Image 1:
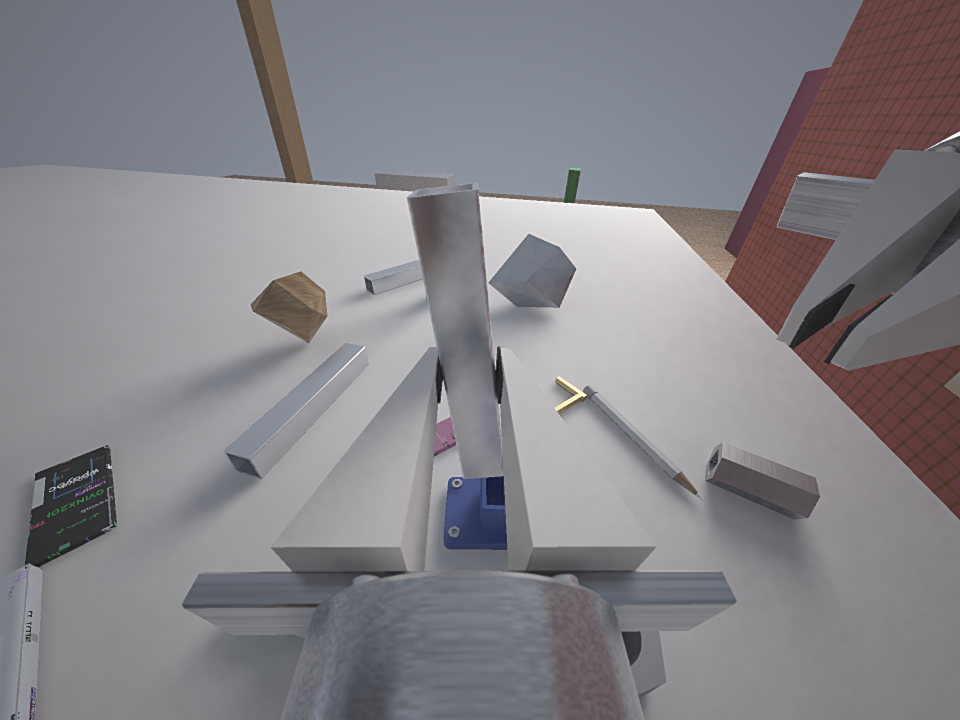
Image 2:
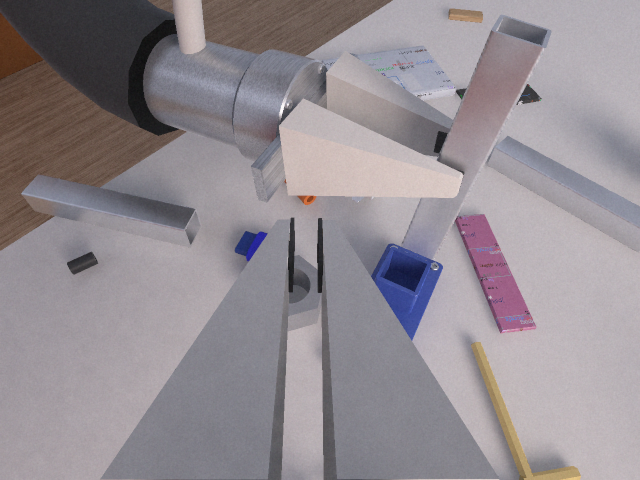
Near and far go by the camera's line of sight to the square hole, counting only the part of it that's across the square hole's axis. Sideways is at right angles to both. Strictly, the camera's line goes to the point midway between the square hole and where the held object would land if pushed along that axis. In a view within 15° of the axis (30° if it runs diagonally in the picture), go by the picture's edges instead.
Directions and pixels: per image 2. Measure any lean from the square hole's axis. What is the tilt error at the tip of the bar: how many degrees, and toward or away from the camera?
7.2° toward the camera
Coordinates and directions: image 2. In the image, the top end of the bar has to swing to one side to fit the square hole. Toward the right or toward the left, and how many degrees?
Toward the left, 3.9°
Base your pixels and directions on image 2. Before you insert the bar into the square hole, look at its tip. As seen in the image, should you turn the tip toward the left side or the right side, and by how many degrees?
The right side, 3.9 degrees
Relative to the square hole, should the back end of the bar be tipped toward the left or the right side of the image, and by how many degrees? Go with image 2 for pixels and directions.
Toward the left side, 3.9 degrees
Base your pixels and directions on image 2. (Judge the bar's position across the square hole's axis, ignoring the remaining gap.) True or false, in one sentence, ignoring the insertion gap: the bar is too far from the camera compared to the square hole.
True, it is too far from the camera.
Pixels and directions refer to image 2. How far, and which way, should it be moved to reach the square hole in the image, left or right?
4.6 mm left
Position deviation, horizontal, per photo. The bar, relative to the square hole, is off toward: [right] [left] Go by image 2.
Right
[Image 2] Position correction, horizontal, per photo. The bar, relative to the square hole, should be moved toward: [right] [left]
Left
